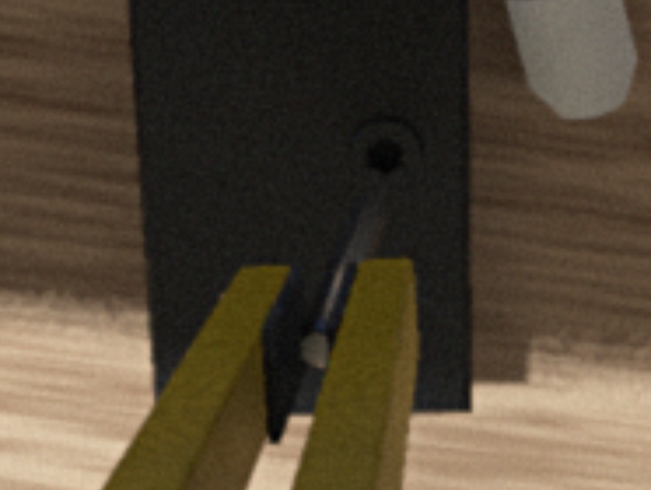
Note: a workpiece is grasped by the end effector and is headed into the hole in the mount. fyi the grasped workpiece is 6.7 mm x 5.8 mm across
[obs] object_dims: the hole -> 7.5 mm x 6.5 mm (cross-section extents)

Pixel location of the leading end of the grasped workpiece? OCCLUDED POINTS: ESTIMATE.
(372, 204)
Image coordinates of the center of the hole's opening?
(385, 158)
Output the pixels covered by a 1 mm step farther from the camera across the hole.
4.9
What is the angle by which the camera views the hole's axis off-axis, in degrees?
23°
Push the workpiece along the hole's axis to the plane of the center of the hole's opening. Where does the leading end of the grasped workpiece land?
(379, 158)
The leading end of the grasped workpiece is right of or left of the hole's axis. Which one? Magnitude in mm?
Left, 1.1 mm
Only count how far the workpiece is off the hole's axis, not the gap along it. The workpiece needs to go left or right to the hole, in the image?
Right
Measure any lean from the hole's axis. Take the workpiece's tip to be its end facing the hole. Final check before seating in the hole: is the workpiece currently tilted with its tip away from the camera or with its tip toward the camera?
It is tilted with its tip 6° toward the camera.
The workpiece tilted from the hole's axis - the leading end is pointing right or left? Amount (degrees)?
Right, 7°
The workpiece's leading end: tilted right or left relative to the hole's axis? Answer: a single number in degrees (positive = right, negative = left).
7
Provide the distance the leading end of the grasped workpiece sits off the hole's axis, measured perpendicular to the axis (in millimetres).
1.1 mm
